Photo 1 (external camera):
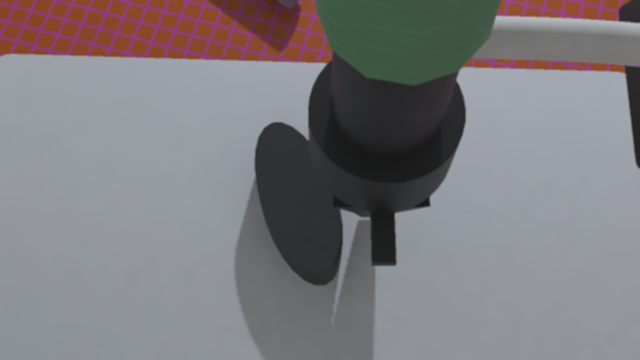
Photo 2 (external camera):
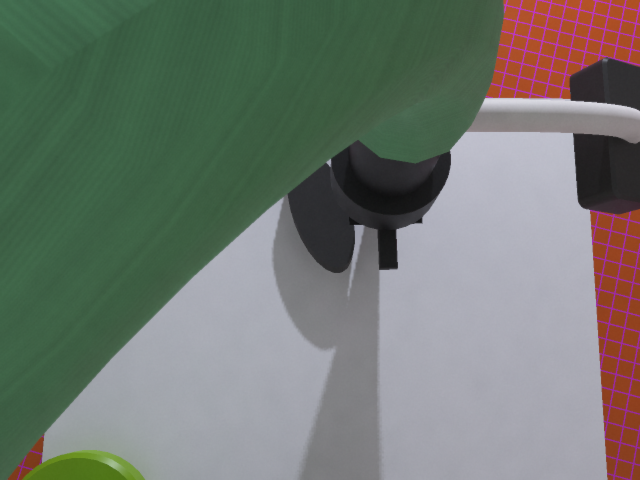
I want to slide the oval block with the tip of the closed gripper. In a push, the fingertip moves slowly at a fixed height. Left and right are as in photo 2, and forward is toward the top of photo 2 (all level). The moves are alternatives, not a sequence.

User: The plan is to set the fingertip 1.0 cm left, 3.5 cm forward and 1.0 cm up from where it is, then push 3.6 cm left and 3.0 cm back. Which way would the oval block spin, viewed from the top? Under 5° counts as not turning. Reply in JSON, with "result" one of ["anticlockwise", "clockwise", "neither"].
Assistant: {"result": "anticlockwise"}

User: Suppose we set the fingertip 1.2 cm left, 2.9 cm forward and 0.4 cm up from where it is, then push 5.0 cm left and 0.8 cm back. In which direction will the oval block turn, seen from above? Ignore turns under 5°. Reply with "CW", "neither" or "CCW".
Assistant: CCW

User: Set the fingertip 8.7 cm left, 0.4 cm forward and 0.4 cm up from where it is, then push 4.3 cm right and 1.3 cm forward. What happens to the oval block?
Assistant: It slides, and turns clockwise by about 25° (seen from above).

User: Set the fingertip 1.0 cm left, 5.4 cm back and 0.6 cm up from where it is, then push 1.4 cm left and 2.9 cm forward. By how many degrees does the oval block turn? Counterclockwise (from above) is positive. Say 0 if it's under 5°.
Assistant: 0

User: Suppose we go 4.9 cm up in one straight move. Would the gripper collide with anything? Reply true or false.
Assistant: false

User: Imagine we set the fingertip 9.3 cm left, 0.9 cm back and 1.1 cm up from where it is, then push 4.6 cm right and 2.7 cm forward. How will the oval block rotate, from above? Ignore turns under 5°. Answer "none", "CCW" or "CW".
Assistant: CW

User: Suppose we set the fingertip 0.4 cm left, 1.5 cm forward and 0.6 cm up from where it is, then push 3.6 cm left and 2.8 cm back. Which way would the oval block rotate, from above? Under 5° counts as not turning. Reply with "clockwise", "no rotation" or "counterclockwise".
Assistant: clockwise

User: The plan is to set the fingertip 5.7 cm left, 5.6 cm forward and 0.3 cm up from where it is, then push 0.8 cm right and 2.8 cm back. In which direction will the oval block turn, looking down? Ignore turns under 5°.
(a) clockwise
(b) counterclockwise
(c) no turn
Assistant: c

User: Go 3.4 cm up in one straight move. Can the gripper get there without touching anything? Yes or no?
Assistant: Yes
